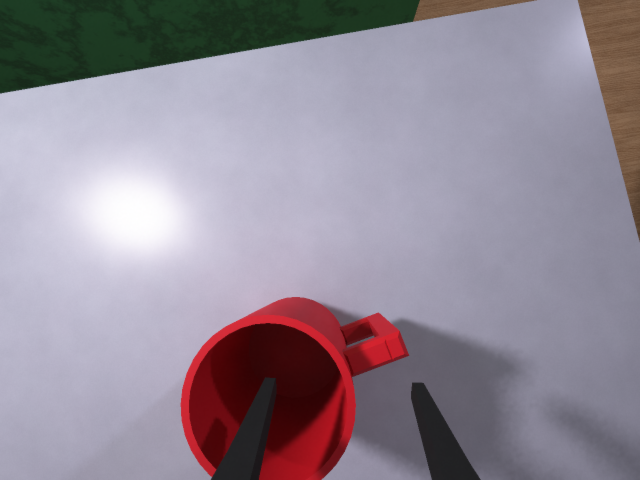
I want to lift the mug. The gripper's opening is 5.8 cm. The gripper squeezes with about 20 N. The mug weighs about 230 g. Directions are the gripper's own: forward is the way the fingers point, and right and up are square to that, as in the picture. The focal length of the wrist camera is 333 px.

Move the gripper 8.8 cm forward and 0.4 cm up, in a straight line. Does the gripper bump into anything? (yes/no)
yes
